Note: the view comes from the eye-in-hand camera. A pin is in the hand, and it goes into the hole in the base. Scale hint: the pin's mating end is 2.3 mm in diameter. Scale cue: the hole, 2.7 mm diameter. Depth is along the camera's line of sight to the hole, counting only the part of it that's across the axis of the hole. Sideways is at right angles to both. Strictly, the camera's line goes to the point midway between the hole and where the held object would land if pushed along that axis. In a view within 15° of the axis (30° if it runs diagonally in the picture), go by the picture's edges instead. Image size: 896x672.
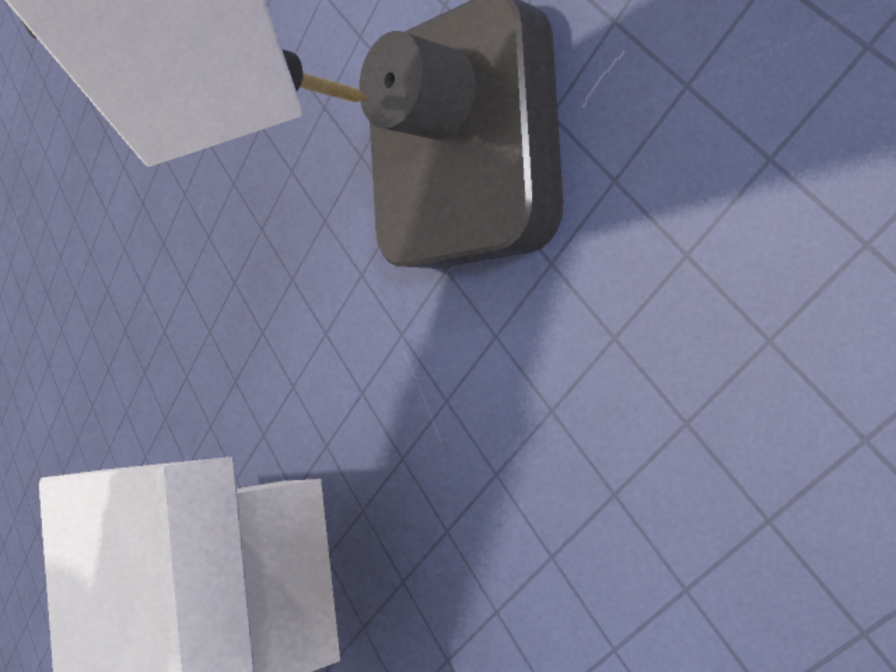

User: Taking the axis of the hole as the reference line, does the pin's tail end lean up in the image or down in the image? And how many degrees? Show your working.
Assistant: Tip at (368,99)
10 mm back along its center line: (327,87)
If it were straight, that would be at (321,87)
The difference has a component of 1.6 px up in the image
At about 6.34 px/mm, that's 1.6 / 6.34 = 0.3 mm
Its tail end leans asin(0.3 / 10) = 2° that way, so its tip points down in the image
Answer: up, 2°

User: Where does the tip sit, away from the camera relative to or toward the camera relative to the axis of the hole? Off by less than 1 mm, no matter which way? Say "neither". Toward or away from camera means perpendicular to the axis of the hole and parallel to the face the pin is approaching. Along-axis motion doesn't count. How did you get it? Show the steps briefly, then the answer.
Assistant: Tip at (368,99), hole at (389,79)
Gap along the axis ≈ 2.1 mm
Pushed straight in, it lands at (378,101)
Its miss has a component of 6.5 px away from the camera
Scale that way ≈ 3.73 px/mm
Offset = 6.5 / 3.73 = 1.7 mm
Answer: away

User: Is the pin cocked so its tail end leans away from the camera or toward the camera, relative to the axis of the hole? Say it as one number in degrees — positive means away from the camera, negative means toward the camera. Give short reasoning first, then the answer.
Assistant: If it were straight, the pin would be seen about 51° from end-on
It's seen about 44° from end-on
Its tail end leans 51 - 44 = 7° toward the camera, so its tip points away from the camera
Answer: -7
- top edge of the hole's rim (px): (391,71)
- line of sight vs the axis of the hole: 50°
